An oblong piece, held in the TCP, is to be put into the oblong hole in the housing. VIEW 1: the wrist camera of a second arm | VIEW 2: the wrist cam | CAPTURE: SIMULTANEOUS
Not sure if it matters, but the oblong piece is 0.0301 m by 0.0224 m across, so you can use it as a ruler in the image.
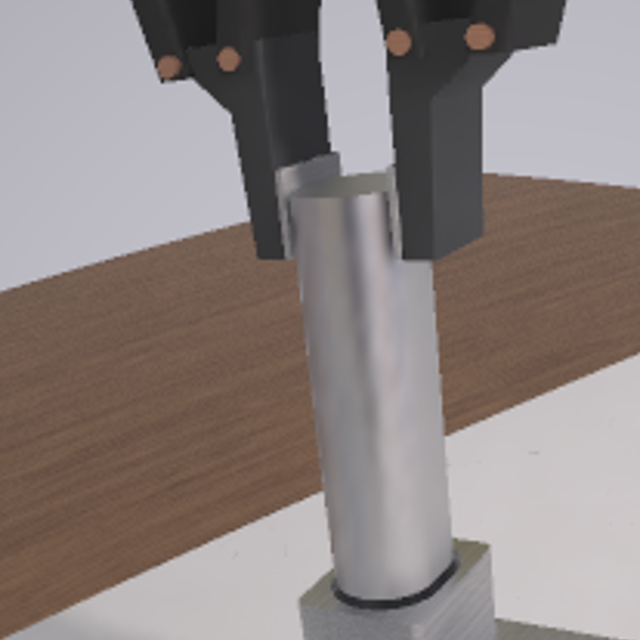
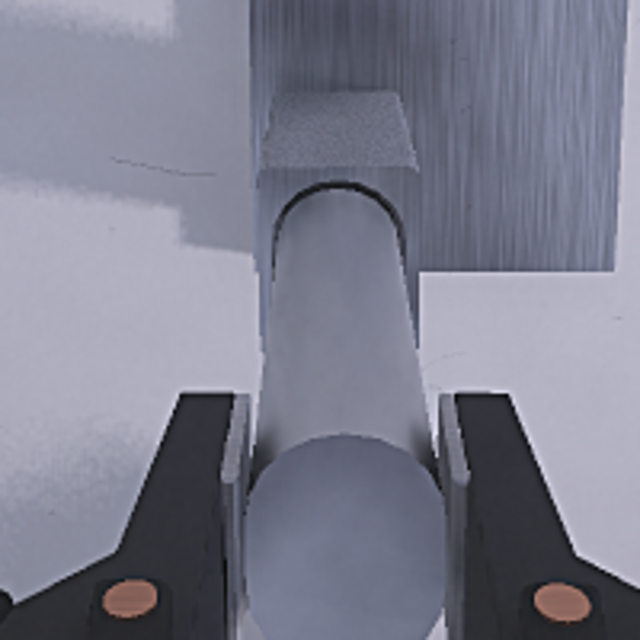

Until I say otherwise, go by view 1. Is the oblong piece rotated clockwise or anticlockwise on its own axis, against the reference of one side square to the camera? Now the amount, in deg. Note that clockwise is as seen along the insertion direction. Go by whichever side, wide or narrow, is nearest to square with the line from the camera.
31 degrees clockwise
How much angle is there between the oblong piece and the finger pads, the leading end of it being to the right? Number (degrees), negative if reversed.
-1
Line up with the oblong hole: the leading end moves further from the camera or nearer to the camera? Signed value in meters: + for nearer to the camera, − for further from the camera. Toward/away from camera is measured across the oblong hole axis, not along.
0.0003
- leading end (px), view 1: [395, 566]
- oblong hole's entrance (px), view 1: [396, 572]
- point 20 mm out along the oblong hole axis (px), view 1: [387, 489]
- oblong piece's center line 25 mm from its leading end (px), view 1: [384, 460]
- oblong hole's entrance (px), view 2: [338, 264]
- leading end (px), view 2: [337, 266]
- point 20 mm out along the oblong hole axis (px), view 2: [340, 310]
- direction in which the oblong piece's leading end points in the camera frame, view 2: [0.01, -0.20, 0.98]
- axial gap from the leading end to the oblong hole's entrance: 0.0015 m
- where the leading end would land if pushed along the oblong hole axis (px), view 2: [337, 263]
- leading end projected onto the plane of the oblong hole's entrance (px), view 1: [396, 572]
